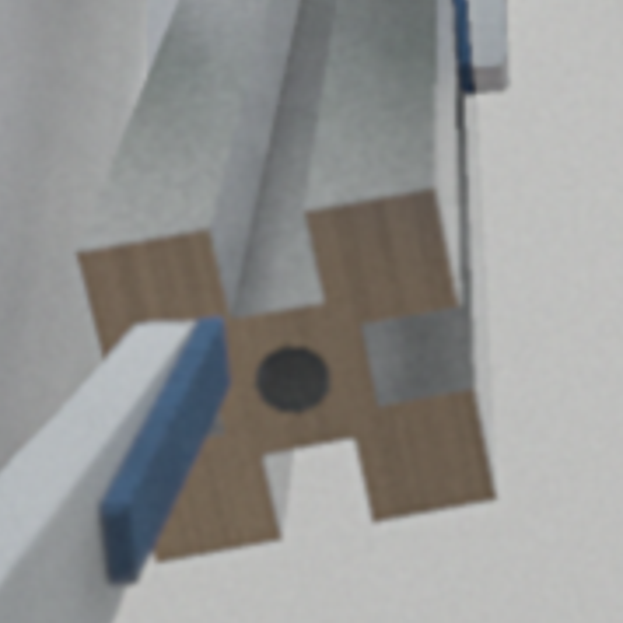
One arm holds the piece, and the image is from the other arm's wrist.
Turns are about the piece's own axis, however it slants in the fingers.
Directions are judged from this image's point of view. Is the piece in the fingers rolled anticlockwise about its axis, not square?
yes

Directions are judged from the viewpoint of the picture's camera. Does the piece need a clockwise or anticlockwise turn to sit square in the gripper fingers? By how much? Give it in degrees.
clockwise, 5 degrees

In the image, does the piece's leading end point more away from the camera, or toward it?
toward

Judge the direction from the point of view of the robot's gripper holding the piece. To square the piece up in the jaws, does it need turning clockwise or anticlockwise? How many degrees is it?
anticlockwise, 5 degrees

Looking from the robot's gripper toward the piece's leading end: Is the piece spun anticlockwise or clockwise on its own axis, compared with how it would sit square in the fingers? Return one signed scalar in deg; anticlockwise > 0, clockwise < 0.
-5
